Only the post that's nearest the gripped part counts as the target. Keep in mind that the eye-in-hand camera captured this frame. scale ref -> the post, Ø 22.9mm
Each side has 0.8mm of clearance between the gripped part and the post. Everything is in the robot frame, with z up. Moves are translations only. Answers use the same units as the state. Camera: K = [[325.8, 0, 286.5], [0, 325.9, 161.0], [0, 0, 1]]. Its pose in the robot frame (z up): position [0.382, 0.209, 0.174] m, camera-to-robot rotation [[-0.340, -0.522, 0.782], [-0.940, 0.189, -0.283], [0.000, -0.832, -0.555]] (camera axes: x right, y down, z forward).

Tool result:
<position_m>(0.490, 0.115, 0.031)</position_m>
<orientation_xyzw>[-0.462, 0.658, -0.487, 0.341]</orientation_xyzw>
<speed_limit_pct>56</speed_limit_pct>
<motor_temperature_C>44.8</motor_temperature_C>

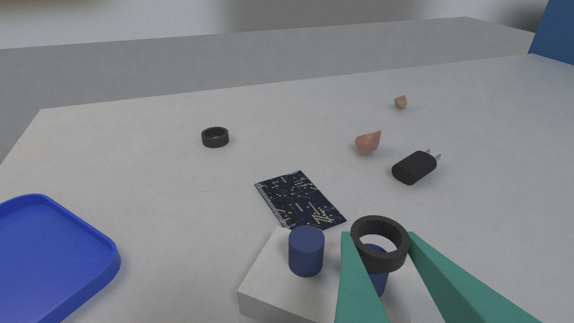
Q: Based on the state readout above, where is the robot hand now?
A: (0.490, 0.115, 0.031)

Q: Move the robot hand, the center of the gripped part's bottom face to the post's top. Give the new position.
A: (0.491, 0.117, 0.024)

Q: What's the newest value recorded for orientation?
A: [-0.462, 0.658, -0.487, 0.341]
